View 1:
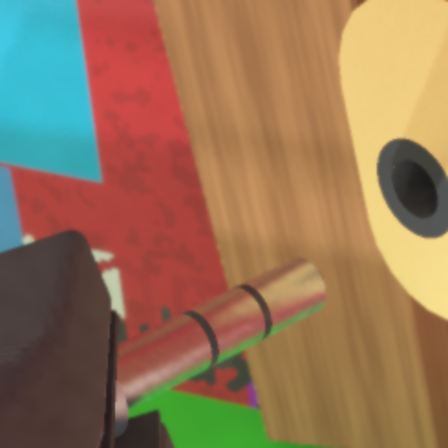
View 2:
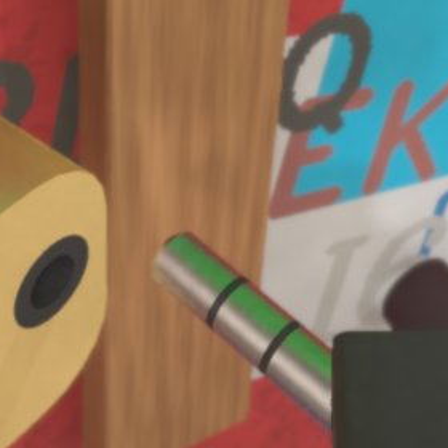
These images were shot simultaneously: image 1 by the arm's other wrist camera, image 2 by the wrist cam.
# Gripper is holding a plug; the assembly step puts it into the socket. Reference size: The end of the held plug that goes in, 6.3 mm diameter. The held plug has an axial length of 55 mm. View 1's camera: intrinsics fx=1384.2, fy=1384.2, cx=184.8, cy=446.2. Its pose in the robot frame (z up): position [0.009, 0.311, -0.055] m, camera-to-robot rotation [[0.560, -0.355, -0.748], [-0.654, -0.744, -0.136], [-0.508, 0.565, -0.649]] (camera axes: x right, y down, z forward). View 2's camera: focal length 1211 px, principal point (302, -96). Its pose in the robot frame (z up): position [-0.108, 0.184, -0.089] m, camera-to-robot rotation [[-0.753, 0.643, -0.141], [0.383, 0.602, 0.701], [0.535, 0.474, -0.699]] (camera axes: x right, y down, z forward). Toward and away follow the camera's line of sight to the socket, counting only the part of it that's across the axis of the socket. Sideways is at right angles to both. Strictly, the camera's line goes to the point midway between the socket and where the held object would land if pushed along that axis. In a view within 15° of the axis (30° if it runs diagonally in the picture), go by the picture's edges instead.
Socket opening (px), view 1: (415, 189)
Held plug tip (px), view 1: (311, 281)
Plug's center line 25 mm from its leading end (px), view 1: (135, 371)
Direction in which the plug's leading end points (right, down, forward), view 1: [0.76, -0.42, 0.50]
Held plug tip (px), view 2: (167, 250)
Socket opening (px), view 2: (52, 281)
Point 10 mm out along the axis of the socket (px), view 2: (117, 327)
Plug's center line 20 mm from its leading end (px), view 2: (304, 367)
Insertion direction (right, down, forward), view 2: [-0.81, -0.36, 0.47]
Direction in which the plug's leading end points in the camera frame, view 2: [-0.76, -0.47, 0.46]
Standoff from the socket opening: 11.2 mm
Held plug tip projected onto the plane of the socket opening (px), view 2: (93, 202)
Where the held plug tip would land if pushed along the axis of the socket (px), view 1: (384, 237)
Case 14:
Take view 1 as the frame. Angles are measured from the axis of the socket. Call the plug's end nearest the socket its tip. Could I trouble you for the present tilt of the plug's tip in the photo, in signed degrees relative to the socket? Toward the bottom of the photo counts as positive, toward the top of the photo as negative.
+3°
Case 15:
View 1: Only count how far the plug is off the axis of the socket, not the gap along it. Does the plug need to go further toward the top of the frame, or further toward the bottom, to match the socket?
Further toward the top
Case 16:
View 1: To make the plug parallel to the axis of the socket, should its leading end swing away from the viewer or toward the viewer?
Toward
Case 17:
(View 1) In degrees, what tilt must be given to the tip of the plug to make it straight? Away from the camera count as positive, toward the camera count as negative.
-6°
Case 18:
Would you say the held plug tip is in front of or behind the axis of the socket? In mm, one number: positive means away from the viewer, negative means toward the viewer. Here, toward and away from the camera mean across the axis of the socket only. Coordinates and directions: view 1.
+9.4
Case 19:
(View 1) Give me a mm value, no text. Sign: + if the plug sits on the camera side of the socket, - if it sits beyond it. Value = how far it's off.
-9.4
